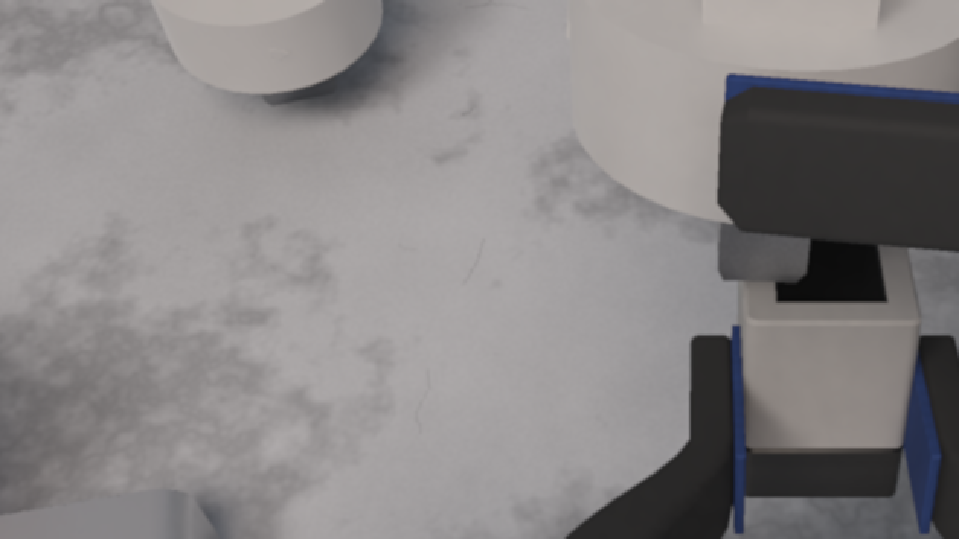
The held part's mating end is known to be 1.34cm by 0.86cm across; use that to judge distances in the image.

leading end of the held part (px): x=757, y=246
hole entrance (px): x=826, y=255
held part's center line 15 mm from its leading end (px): x=768, y=117
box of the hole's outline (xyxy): [772, 214, 884, 301]
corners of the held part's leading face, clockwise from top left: x=720, y=212, x=789, y=214, x=796, y=282, x=723, y=280
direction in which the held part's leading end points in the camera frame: [-0.04, 0.71, 0.70]
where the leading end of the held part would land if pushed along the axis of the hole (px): x=756, y=258
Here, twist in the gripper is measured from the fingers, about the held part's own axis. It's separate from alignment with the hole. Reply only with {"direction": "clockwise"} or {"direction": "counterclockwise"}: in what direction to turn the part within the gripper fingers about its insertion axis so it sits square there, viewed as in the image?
{"direction": "clockwise"}
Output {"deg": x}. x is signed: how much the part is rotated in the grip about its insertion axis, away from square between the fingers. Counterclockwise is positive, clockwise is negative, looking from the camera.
{"deg": 8}
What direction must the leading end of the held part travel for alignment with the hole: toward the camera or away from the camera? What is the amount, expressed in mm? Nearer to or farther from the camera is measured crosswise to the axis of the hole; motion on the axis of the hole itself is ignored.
1.1 mm away
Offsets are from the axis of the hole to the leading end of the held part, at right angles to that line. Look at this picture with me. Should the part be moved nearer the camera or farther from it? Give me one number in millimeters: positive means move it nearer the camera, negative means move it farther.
-1.1 mm
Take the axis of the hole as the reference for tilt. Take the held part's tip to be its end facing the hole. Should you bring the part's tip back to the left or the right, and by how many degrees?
The right, 2°
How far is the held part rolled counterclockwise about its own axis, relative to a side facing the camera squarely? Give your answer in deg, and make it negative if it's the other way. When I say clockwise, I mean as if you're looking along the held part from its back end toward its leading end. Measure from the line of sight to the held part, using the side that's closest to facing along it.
5
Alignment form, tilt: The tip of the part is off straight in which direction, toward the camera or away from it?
The tip is off straight by 2° away from the camera.
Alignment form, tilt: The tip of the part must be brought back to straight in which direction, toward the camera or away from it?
The tip must be brought back 2° toward the camera.
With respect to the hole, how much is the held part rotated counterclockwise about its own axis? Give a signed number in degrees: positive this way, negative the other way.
1
